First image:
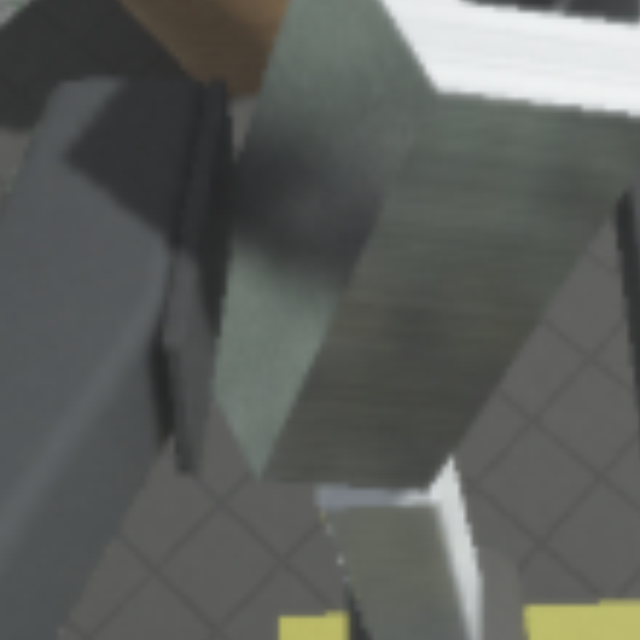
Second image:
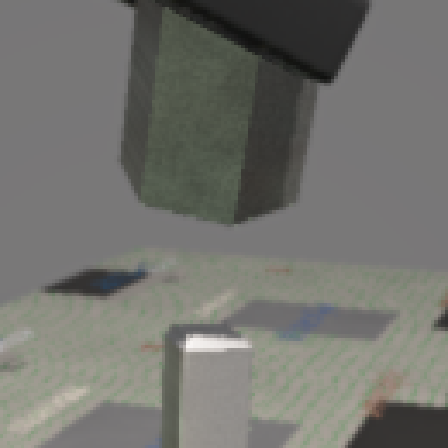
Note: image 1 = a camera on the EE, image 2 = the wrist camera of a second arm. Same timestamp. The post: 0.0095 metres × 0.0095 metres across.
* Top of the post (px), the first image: (376, 439)
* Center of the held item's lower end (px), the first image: (345, 349)
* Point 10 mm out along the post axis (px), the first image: (360, 387)
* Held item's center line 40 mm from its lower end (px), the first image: (496, 39)
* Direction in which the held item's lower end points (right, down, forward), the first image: [-0.25, 0.58, 0.77]
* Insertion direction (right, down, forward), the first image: [0.08, 0.59, 0.80]
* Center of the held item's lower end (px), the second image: (206, 184)
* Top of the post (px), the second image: (208, 329)
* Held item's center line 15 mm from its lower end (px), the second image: (223, 69)
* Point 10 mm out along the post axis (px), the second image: (211, 252)
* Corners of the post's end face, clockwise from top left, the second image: (170, 324), (227, 322), (246, 335), (187, 337)
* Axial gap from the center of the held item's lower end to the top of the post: 0.019 m
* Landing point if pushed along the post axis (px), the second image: (201, 329)
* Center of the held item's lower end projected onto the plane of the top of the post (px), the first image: (376, 451)
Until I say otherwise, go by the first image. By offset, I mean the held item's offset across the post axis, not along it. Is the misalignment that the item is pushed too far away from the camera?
No
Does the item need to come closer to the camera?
No.
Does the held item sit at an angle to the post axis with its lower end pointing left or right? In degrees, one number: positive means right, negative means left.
-18
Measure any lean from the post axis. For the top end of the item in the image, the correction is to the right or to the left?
left
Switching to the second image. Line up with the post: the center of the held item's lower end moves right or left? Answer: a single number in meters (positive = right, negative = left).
0.001
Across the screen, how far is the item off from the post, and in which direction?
1 mm to the left
